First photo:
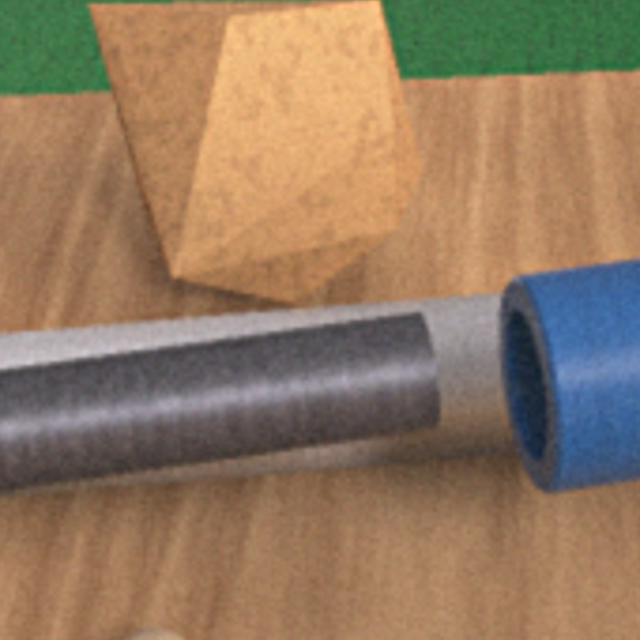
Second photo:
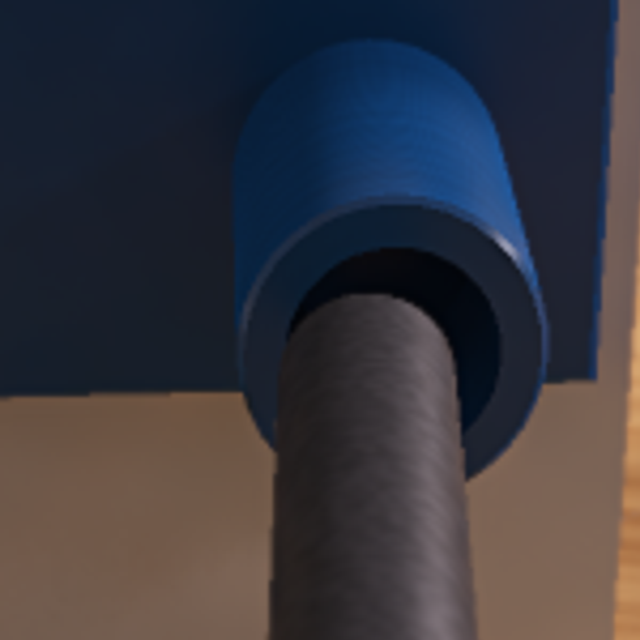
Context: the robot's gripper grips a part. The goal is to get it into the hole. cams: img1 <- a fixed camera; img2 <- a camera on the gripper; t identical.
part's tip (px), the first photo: x=427, y=370
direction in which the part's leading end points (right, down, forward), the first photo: [0.98, -0.13, 0.13]
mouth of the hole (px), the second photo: x=393, y=357
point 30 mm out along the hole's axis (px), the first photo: x=164, y=437
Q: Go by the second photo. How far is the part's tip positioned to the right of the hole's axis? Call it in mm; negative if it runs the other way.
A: -1.7
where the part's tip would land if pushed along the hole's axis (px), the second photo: x=360, y=329
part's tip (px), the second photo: x=366, y=382
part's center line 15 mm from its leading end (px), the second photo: x=369, y=502
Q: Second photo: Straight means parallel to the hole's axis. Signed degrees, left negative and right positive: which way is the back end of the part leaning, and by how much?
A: -2.3°
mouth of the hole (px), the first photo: x=526, y=385
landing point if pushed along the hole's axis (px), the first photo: x=519, y=357
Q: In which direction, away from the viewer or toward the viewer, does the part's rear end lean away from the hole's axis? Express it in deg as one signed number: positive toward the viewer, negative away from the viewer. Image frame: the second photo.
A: -0.5
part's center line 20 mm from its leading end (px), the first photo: x=184, y=404
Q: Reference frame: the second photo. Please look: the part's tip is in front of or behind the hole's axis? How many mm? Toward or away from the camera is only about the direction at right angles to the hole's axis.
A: 1.9 mm in front
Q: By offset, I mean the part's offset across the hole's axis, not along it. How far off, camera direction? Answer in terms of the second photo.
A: 1.9 mm too close to the camera.
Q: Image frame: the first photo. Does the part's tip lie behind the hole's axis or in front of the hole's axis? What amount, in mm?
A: 1.0 mm behind
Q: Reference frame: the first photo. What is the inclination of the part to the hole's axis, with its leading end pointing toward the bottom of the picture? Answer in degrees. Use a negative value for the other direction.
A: 0.1
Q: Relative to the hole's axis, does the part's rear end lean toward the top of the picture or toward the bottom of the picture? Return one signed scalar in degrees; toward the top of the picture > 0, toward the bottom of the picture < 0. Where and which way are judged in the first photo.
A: 0.1
